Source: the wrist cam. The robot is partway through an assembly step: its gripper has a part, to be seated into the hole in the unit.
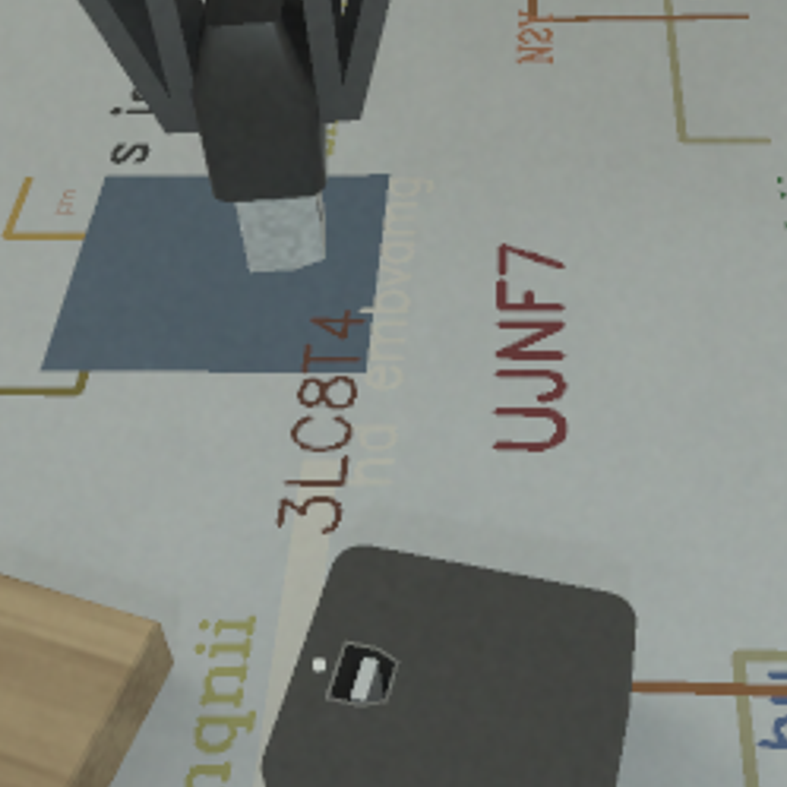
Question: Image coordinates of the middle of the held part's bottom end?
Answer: (288, 243)
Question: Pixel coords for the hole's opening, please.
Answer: (363, 675)
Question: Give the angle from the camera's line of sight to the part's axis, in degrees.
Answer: 46.8
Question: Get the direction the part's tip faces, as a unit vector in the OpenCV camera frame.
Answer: [0.06, 0.73, 0.68]
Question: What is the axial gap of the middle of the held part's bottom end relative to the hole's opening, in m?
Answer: 0.0882
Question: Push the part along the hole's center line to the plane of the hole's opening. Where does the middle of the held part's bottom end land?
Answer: (367, 692)
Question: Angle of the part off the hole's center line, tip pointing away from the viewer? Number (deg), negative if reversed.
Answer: 0.0
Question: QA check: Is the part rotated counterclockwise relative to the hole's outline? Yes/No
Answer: Yes
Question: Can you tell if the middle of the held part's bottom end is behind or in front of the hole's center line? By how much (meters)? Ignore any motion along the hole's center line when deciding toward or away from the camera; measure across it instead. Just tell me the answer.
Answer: 0.0027 m in front
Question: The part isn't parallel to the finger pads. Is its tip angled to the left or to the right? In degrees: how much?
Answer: 0.0°
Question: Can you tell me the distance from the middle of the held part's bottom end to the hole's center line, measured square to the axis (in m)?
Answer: 0.0027
